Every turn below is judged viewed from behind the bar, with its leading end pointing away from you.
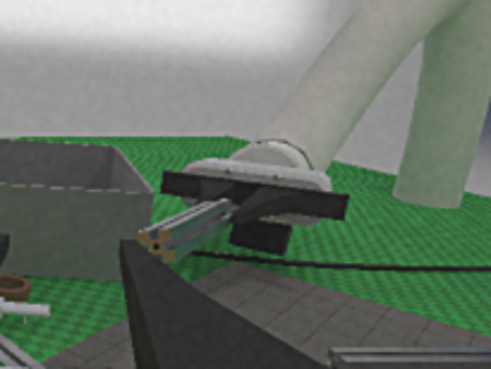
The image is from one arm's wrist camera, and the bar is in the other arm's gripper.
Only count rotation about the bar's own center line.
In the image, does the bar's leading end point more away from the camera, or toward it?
Toward

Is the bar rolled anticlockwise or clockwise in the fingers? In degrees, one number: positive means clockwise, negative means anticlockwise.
18
